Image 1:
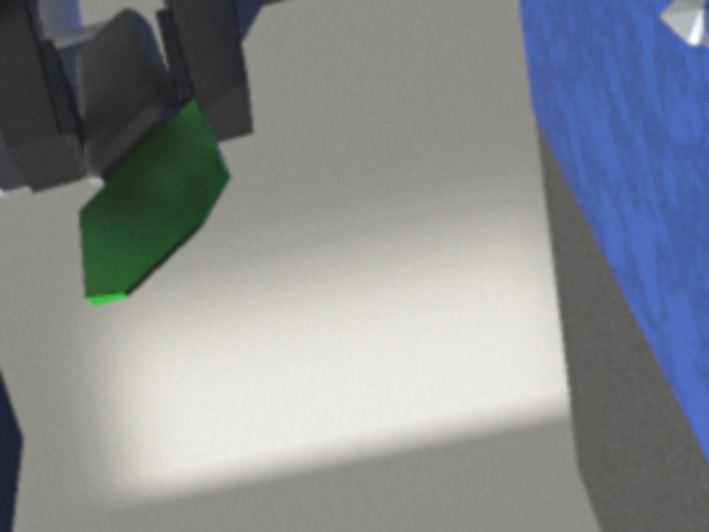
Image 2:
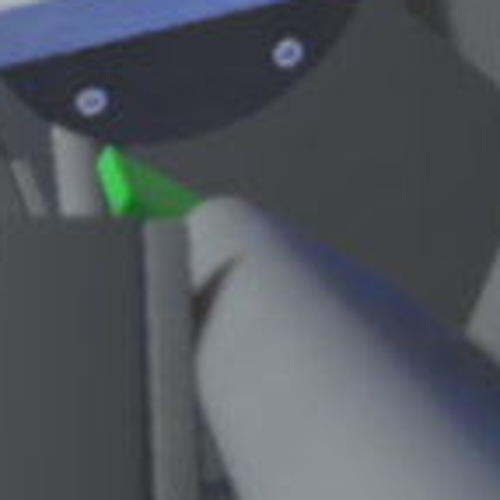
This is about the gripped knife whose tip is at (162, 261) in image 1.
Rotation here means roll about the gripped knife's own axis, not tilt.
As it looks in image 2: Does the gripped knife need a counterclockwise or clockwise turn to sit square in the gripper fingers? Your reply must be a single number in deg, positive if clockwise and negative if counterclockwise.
-30
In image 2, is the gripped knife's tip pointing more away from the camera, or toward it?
Away
